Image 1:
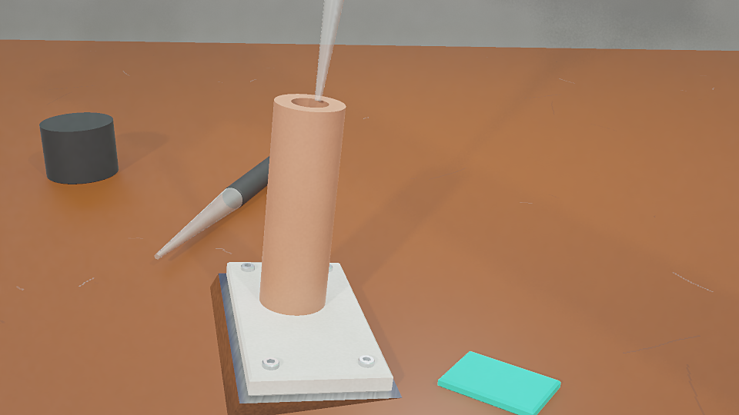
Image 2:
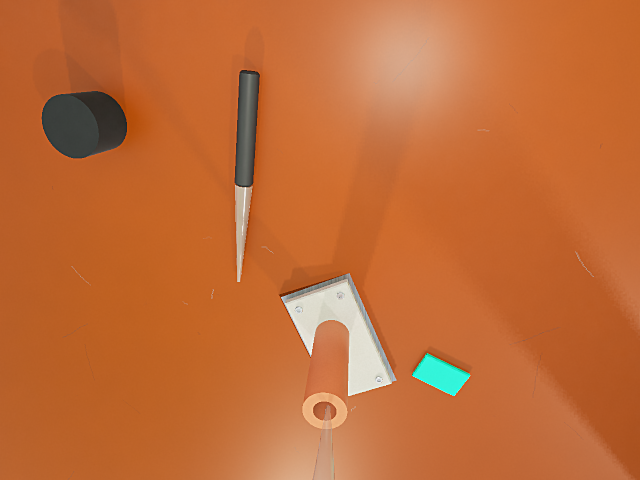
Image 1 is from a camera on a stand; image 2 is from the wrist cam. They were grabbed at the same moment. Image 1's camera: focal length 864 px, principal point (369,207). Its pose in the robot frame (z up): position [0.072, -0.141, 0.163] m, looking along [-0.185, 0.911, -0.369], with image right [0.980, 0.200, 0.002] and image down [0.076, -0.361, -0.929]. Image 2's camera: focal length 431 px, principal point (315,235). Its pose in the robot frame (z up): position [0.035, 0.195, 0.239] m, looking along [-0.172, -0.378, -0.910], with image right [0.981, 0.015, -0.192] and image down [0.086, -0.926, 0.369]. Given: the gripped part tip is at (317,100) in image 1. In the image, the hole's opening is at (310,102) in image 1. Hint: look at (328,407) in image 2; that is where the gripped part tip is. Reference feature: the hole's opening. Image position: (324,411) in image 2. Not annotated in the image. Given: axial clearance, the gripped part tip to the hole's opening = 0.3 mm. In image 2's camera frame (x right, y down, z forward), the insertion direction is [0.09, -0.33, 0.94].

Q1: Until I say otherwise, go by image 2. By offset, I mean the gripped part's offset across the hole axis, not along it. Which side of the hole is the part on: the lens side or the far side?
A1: the lens side
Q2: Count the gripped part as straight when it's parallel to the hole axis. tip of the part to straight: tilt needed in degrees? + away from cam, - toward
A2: -11°
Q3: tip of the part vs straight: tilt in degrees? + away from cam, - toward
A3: +11°
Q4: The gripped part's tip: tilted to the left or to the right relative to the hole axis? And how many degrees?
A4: left, 1 deg
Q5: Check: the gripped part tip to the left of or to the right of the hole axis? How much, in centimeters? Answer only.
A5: right, 0.1 cm
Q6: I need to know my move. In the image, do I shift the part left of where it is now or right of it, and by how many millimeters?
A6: Left of it, 1 mm
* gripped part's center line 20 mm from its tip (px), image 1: (330,21)
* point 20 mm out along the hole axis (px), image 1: (317,23)
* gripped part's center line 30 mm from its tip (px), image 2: (325,456)
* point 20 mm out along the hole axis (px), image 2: (320,451)
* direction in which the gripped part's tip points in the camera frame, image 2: [0.06, -0.15, 0.99]
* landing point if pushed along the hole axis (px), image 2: (328,406)
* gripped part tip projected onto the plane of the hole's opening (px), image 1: (317,101)
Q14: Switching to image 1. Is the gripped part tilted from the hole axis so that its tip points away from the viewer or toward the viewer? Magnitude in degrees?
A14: toward, 10 deg
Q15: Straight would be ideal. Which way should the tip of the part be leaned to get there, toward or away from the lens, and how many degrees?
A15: Away from the lens, 10°
